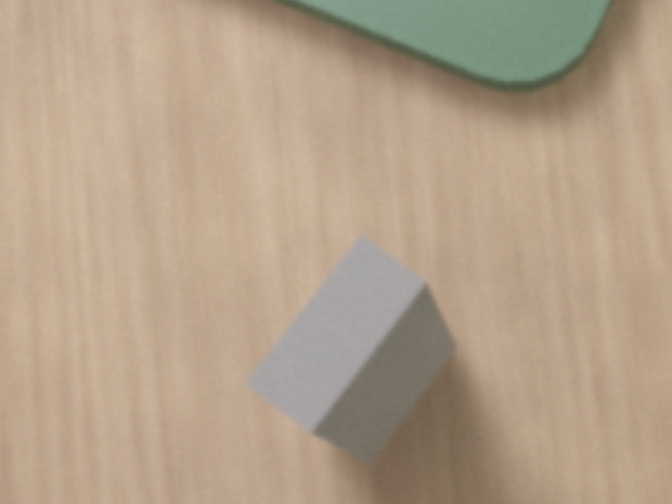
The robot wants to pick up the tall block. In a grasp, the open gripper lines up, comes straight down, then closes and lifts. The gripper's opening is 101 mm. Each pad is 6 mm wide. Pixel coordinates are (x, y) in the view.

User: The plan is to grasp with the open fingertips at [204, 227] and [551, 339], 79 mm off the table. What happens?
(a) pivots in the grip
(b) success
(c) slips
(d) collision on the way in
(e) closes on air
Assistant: b
